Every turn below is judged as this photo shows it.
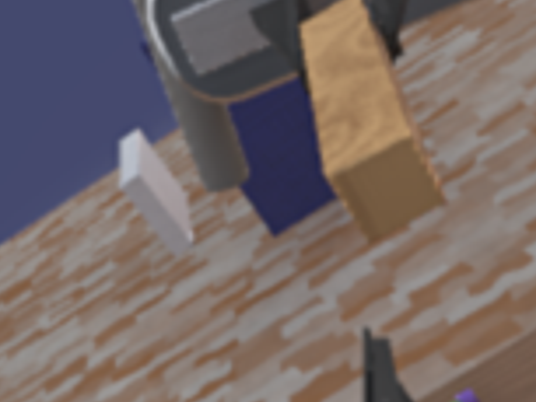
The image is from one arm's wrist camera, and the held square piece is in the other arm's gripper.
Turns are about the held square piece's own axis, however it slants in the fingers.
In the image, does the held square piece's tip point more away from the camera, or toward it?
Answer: toward

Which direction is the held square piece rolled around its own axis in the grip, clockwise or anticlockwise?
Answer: anticlockwise

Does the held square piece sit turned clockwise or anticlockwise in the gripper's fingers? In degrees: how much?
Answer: 7° anticlockwise
